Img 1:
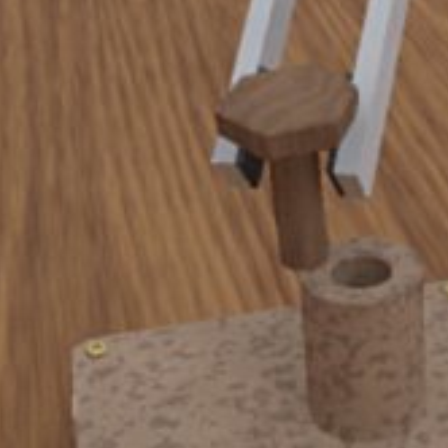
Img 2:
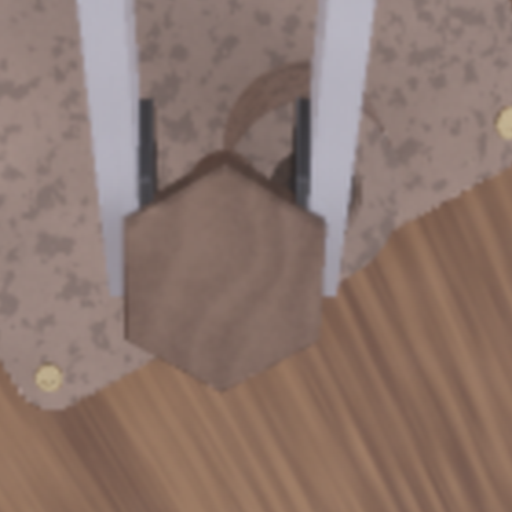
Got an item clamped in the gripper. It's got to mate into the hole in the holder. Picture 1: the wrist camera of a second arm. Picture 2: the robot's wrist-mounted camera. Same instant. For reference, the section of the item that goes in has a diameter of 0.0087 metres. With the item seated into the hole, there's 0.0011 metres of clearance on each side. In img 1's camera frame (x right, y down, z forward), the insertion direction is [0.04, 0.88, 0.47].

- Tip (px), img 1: (304, 256)
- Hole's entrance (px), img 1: (360, 269)
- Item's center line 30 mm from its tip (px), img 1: (288, 111)
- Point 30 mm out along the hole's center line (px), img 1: (353, 114)
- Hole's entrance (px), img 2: (311, 195)
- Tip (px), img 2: (224, 187)
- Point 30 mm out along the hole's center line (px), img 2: (325, 261)
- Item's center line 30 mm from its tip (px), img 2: (223, 276)
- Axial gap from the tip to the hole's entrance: 1 mm
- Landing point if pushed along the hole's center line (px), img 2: (224, 186)
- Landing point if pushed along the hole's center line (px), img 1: (304, 259)
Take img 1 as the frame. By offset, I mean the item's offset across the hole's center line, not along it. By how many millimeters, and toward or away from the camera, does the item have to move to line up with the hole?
4 mm toward the camera.
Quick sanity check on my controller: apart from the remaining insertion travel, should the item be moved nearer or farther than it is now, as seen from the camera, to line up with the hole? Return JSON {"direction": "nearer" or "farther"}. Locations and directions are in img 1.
{"direction": "nearer"}
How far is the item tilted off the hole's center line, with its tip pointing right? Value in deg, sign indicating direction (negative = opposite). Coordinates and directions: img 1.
2
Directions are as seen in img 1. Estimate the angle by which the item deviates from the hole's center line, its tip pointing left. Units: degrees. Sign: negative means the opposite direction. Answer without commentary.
-2
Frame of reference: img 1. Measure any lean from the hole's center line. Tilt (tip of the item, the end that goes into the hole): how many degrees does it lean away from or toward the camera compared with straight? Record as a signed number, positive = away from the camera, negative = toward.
5°
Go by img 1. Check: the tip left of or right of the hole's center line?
Left
